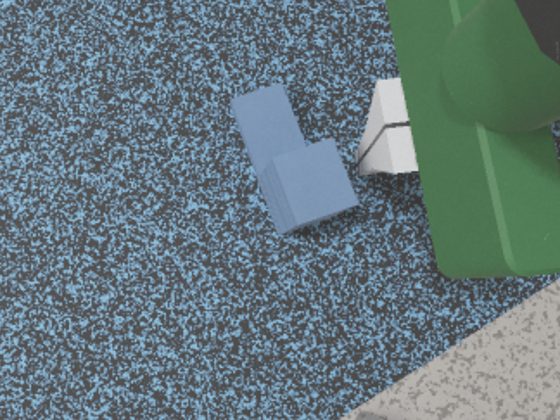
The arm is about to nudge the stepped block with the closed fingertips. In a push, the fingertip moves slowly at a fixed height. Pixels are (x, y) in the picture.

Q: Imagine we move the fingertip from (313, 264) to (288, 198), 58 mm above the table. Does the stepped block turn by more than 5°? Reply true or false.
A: true
